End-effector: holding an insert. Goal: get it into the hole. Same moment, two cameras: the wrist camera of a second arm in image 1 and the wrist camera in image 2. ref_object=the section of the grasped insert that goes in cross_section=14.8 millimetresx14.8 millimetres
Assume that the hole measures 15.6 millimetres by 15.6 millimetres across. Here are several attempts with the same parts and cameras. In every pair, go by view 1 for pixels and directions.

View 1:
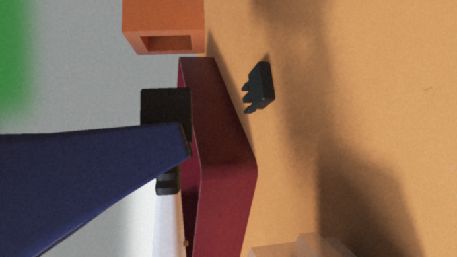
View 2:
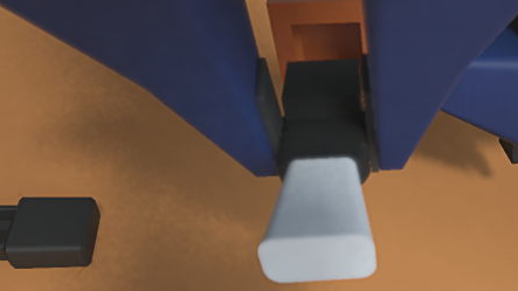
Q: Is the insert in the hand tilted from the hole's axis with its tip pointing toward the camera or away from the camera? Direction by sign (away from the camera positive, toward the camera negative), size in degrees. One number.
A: 0
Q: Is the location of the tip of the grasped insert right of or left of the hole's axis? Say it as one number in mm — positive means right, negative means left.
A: 0
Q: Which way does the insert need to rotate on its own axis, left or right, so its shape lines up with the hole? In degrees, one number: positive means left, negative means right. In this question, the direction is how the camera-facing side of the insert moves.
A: 0

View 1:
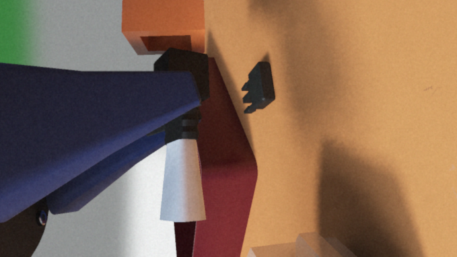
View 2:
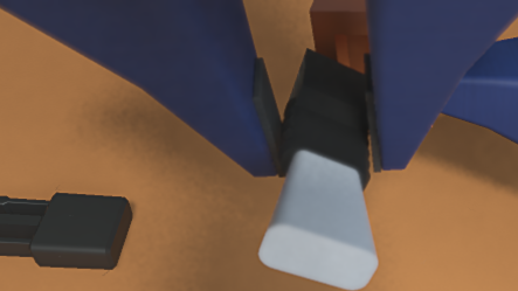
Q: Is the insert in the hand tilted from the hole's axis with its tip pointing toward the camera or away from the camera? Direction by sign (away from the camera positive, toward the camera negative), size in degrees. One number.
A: 7
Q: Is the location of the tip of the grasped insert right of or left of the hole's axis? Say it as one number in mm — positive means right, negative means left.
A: 4
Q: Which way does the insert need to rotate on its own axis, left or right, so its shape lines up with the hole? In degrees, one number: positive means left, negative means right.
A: 28

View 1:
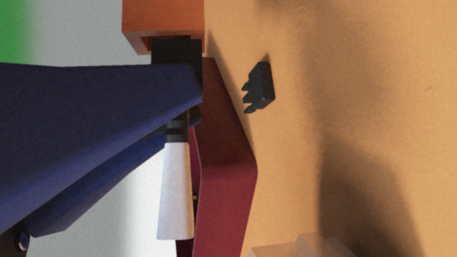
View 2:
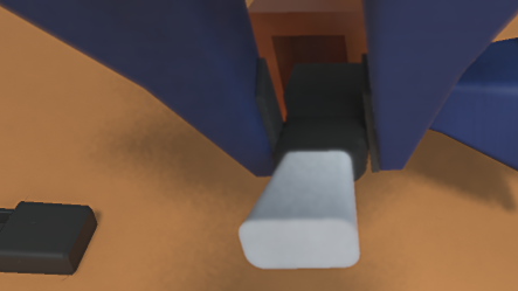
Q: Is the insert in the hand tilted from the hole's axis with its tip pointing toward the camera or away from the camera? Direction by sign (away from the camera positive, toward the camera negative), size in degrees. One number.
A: 4
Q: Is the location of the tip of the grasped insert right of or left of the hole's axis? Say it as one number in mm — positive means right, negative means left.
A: 3
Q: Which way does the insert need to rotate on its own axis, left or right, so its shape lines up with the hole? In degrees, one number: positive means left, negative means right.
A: 1
